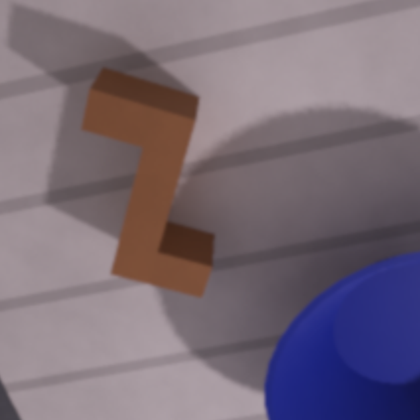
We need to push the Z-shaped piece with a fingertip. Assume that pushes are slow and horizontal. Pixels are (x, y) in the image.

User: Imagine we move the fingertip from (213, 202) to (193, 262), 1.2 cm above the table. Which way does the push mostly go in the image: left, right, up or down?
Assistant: down

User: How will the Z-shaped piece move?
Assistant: It slides, and turns clockwise by about 15° (seen from above).
